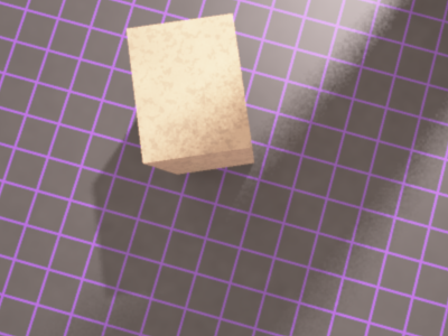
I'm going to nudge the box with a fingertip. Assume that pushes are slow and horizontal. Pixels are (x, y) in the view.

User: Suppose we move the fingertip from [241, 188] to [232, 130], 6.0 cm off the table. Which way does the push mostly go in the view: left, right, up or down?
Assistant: up

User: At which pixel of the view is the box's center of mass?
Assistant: [200, 106]

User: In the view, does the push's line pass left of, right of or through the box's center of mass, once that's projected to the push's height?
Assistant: Right of it

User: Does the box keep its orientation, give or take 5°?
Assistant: No
